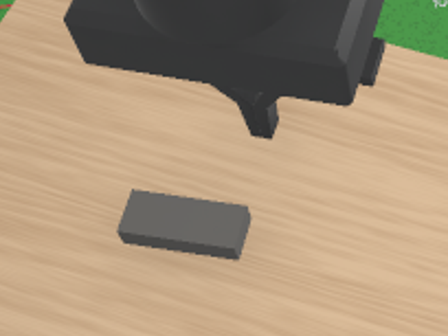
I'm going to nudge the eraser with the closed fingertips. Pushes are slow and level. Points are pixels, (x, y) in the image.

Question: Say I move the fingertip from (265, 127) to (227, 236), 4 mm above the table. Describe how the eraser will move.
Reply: It slides, and turns clockwise by about 30° (seen from above).
